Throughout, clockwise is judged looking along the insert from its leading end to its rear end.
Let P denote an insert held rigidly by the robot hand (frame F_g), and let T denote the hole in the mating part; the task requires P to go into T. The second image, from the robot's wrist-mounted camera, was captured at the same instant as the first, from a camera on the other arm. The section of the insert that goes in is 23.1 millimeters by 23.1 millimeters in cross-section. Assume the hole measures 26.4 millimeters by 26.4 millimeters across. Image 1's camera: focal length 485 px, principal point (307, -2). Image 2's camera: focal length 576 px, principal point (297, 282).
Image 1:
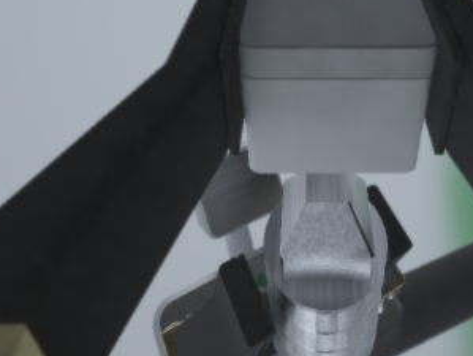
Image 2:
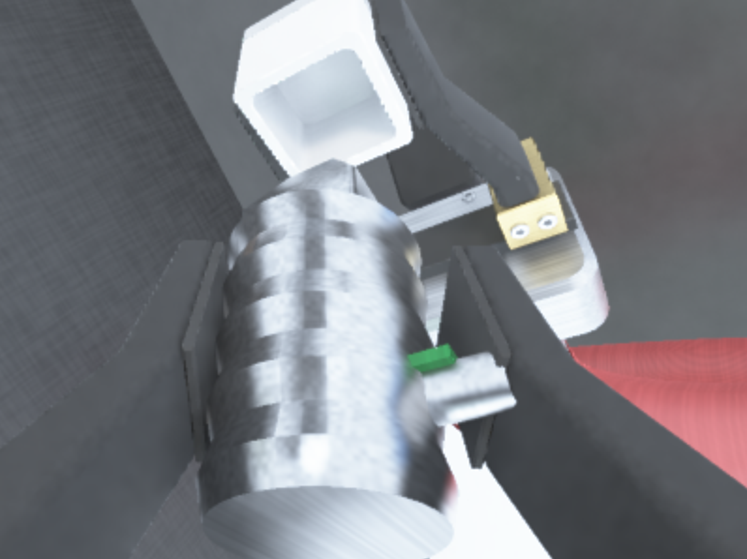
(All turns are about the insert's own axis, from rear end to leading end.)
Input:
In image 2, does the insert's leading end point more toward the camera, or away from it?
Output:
Away

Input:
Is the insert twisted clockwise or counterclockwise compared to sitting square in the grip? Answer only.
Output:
Clockwise

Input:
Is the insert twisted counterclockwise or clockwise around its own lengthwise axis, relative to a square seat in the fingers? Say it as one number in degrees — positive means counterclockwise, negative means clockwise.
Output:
-30
